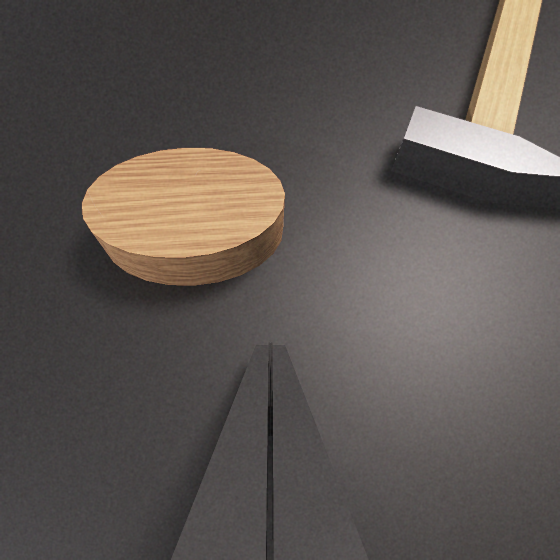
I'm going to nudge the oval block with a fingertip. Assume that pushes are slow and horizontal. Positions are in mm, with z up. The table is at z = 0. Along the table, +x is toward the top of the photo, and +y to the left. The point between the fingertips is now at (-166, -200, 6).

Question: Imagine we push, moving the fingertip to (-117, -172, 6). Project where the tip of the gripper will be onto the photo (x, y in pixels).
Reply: (209, 251)

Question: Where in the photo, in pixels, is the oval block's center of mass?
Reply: (190, 216)

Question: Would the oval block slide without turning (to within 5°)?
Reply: Yes.
